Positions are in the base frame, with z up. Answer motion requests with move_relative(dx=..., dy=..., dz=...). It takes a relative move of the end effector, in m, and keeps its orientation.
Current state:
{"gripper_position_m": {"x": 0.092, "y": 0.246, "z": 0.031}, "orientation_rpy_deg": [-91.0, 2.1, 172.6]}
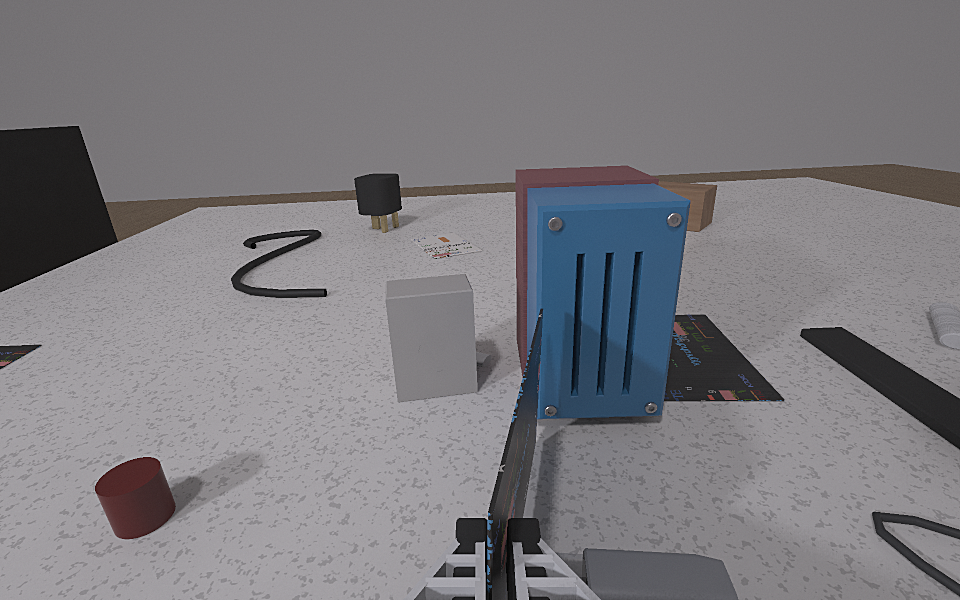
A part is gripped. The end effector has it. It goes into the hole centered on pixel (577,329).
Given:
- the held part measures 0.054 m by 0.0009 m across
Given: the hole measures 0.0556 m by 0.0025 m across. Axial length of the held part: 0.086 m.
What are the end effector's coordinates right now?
{"x": 0.092, "y": 0.246, "z": 0.031}
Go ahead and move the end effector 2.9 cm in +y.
move_relative(dx=0.000, dy=0.029, dz=0.000)
